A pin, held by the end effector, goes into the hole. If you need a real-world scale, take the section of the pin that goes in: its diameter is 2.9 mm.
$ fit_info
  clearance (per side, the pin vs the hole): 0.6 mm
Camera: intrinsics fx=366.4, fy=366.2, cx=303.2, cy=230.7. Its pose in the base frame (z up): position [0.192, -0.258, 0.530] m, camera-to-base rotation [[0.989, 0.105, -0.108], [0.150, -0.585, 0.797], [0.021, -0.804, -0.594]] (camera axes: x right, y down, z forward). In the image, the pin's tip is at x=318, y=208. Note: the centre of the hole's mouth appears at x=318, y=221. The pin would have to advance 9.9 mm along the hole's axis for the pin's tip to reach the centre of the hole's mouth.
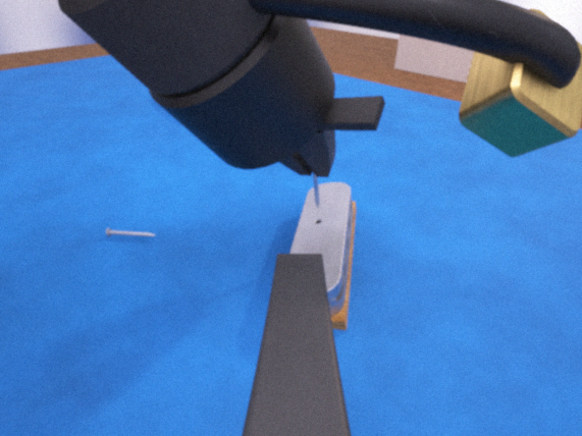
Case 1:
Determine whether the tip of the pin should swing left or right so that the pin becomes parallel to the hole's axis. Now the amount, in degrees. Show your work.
Tip at x=318, y=208
20 mm back along its center line: x=315, y=179
If it were straight, that would be at x=312, y=182
The difference has a component of 3.3 px right
At about 1.56 px/mm, that's 3.3 / 1.56 = 2.1 mm
Its back end leans asin(2.1 / 20) = 6° that way, so its tip points left
Answer: right, 6°

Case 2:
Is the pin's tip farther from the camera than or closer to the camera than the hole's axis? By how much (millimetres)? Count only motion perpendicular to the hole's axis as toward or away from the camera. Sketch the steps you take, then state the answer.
Tip at x=318, y=208, hole at x=318, y=221
Gap along the axis ≈ 9.9 mm
Pushed straight in, it lands at x=320, y=221
Its miss has a component of 0.1 px closer to the camera
Scale that way ≈ 0.79 px/mm
Offset = 0.1 / 0.79 = 0.1 mm
Answer: closer, 0.1 mm

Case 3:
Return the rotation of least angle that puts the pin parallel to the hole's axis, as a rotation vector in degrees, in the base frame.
[12, -4, 3]

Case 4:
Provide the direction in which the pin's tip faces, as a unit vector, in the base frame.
[0.15, -0.21, -0.97]

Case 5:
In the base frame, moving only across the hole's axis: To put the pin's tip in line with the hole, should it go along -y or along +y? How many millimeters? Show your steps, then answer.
Move right ≈ -1.5 mm, along [0.95, 0.23, 0.21]
Move farther from the camera ≈ 0.2 mm, along [-0.22, 0.97, -0.05]
y: -1.5 × 0.23 + 0.2 × 0.97 = -0.2 mm
Answer: -y, 0.2 mm

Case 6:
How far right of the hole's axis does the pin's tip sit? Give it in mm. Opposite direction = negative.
1.5

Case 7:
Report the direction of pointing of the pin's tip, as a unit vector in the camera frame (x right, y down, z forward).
[0.10, 0.92, 0.39]

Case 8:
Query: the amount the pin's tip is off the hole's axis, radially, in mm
1.5 mm
